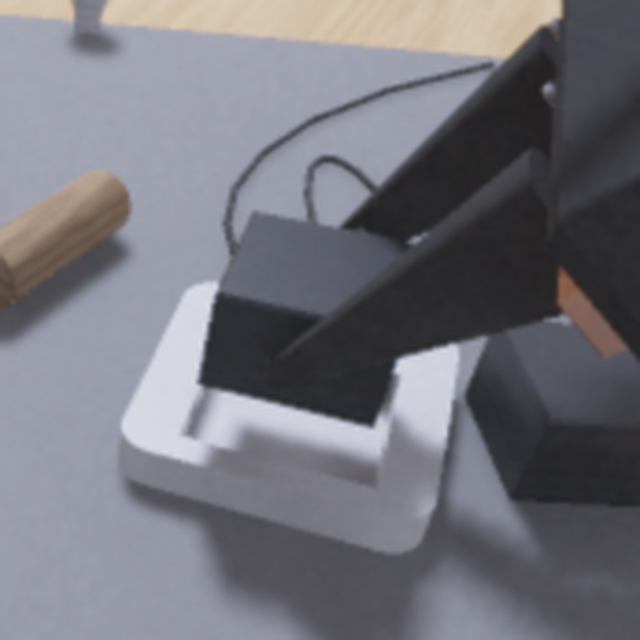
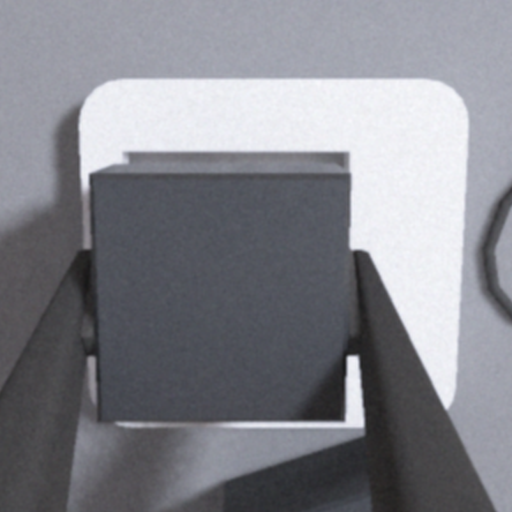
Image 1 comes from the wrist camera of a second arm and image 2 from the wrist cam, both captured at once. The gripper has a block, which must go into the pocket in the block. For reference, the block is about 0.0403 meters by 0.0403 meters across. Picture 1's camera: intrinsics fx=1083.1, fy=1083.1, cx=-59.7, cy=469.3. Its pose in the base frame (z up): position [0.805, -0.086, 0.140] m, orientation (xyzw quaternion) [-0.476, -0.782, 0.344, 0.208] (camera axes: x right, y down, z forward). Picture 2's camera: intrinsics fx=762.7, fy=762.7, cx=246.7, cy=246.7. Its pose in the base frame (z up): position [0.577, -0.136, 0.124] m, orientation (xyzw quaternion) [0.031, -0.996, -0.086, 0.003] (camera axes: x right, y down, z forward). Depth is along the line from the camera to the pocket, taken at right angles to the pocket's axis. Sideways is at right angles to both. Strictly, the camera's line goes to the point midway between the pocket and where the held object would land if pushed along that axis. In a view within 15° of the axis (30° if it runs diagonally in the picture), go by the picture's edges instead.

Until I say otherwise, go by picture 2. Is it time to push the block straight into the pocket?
Yes. It's lined up and straight, so slide it straight in.
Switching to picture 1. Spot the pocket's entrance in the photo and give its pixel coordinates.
(293, 404)
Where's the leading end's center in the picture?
(298, 360)
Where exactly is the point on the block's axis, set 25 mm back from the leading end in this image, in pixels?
(322, 271)
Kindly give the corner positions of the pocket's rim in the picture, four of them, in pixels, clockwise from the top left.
(222, 332), (401, 374), (377, 488), (178, 435)
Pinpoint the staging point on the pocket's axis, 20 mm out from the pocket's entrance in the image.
(312, 338)
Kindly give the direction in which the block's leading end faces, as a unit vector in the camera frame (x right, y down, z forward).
[0.00, 0.74, 0.68]
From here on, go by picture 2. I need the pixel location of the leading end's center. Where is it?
(225, 269)
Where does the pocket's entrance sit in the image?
(236, 263)
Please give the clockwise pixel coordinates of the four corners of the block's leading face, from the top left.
(121, 167), (328, 167), (324, 366), (127, 366)
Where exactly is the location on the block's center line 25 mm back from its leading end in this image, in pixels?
(221, 301)
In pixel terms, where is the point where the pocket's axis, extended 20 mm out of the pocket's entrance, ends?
(234, 284)
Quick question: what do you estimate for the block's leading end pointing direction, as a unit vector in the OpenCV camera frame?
[0.00, -0.17, 0.99]
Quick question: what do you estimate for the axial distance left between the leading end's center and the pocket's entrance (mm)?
14.3 mm
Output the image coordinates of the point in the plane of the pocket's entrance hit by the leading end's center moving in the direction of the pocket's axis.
(227, 255)
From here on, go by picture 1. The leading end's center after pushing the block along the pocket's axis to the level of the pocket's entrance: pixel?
(285, 406)
